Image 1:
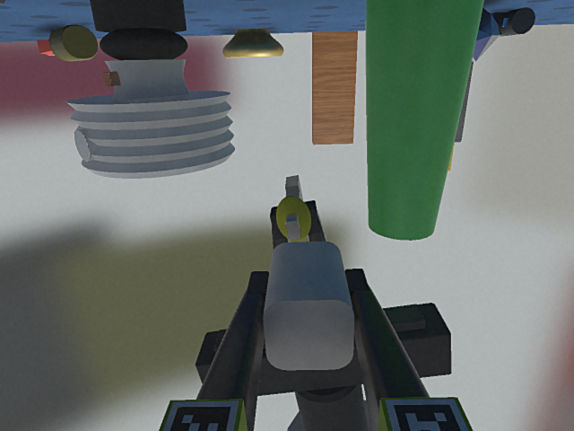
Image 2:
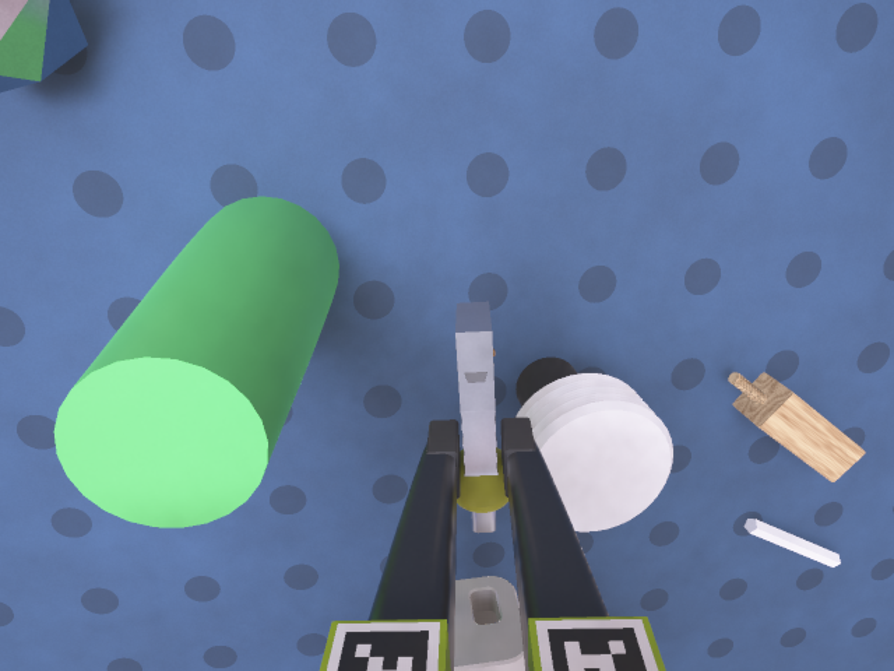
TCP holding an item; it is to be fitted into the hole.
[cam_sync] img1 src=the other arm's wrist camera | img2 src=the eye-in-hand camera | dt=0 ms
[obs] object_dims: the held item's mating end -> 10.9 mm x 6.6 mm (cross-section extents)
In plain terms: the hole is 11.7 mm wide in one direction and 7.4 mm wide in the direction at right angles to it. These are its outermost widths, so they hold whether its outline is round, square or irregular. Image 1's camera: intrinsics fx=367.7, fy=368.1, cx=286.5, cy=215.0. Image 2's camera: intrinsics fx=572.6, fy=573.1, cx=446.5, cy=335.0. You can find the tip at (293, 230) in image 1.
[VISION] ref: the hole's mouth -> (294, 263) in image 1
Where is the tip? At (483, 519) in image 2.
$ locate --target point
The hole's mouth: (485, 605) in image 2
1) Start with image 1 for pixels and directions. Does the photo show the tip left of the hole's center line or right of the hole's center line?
Left
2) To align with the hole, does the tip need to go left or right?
Right
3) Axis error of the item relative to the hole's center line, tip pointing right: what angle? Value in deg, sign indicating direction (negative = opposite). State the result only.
0
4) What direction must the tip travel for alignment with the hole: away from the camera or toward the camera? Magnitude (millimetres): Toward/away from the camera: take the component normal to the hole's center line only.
Away, 3.1 mm
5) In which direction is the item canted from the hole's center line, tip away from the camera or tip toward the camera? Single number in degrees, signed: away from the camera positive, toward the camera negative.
+1
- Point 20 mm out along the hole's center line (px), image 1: (295, 242)
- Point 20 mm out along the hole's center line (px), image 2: (482, 550)
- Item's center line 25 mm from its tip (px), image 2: (479, 440)
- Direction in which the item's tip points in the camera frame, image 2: [0.07, 0.93, 0.37]
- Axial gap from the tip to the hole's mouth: 27.8 mm
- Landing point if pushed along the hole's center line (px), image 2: (486, 595)
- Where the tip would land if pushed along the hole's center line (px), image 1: (292, 257)
